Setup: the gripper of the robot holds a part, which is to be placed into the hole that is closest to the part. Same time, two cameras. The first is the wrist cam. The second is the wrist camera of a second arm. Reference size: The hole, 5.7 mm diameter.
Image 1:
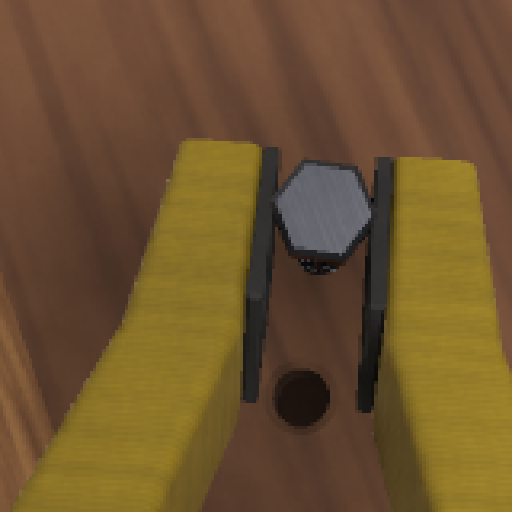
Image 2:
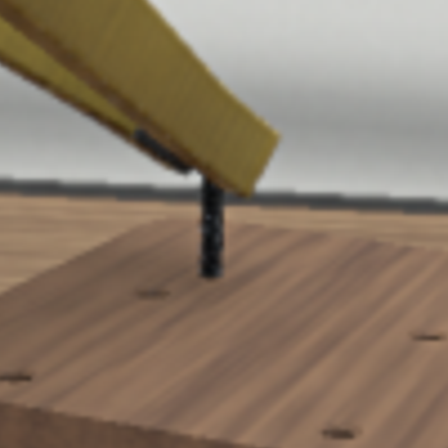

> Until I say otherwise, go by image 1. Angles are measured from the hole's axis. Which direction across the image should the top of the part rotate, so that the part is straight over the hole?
Left
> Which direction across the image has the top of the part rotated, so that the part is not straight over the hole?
Right
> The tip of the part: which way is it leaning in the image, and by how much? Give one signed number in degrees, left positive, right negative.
3°
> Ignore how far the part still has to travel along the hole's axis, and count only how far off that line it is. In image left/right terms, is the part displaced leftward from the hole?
No
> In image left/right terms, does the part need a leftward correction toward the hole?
Yes
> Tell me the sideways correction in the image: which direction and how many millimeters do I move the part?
Left, 2 mm
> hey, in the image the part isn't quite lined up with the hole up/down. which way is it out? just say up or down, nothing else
up
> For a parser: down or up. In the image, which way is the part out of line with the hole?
up
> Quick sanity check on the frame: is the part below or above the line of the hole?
Above
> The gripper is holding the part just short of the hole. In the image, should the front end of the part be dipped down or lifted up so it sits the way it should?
down
